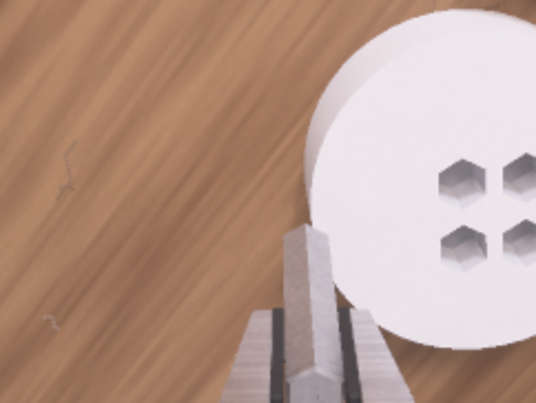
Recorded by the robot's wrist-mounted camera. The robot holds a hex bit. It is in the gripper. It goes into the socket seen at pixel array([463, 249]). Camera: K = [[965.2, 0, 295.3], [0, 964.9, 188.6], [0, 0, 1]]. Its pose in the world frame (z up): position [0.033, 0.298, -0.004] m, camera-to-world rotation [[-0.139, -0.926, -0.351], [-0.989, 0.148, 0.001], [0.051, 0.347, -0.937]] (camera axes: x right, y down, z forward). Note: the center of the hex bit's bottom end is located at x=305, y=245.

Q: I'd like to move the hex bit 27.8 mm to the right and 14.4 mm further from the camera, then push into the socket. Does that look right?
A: Not yet. Swing the hex bit's back end 3° to the right and 3° nearer to the camera, pivoting on its tip. Twist it 4° anticlockwise, as seen from its back end. Then make that move, and push it straight in.
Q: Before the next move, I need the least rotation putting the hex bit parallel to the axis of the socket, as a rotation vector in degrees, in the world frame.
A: [2, 3, 0]
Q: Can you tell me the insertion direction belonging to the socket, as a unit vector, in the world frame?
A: [0.00, 0.00, -1.00]
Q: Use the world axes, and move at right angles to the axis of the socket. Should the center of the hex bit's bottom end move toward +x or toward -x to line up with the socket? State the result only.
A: -x
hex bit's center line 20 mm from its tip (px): x=309, y=300
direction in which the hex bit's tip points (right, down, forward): [-0.02, -0.40, 0.92]
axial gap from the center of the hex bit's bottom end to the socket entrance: 6.7 mm
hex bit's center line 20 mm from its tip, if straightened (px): x=312, y=294
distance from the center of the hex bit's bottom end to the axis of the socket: 31.3 mm
